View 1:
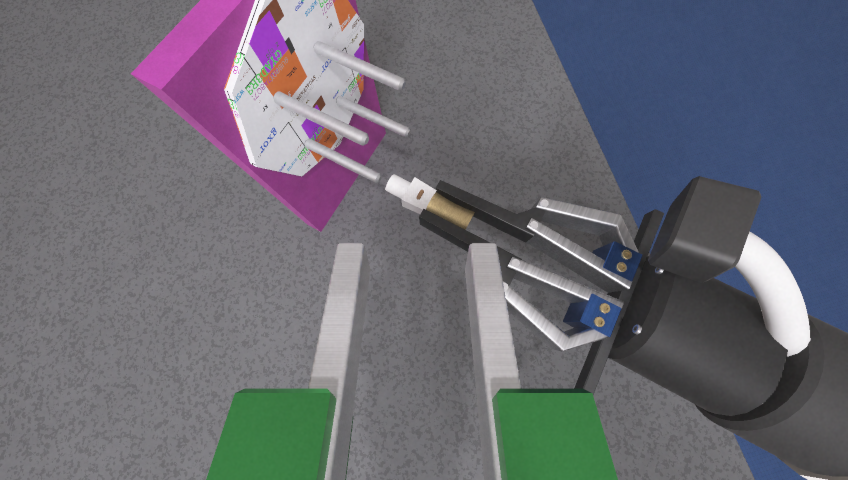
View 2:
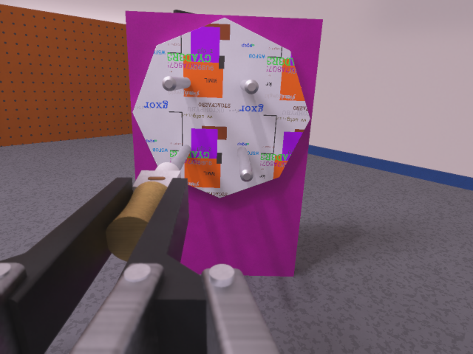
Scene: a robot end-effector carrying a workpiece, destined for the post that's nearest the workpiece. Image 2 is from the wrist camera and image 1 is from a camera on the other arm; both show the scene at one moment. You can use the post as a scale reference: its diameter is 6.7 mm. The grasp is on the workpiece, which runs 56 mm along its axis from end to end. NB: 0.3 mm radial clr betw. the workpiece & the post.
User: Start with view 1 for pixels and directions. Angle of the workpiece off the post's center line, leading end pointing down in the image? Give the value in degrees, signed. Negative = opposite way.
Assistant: -1

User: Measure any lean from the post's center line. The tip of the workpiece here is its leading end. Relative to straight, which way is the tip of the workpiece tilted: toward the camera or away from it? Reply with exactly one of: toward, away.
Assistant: toward

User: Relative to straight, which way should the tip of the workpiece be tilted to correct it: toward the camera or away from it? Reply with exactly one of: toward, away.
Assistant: away

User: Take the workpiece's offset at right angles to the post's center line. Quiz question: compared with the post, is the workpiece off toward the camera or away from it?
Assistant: Toward it

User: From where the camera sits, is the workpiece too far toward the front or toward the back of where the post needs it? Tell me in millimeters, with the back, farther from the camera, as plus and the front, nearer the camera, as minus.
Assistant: -3 mm
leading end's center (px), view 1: (390, 182)
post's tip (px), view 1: (379, 179)
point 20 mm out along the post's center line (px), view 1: (406, 192)
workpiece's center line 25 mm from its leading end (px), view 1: (424, 200)
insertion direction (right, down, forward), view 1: [-0.88, -0.46, 0.15]
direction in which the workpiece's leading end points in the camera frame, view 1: [-0.88, -0.47, 0.09]
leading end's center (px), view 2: (167, 173)
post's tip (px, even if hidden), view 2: (170, 174)
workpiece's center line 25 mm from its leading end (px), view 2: (155, 196)
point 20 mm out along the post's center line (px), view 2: (162, 187)
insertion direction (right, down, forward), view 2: [-0.01, -0.29, 0.96]
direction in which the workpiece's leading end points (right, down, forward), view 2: [-0.01, -0.35, 0.94]
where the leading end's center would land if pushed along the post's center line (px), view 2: (171, 168)
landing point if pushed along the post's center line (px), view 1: (379, 177)

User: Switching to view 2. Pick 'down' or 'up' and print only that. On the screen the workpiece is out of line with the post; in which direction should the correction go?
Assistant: down

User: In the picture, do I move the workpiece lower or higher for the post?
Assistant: Move it lower in the picture.
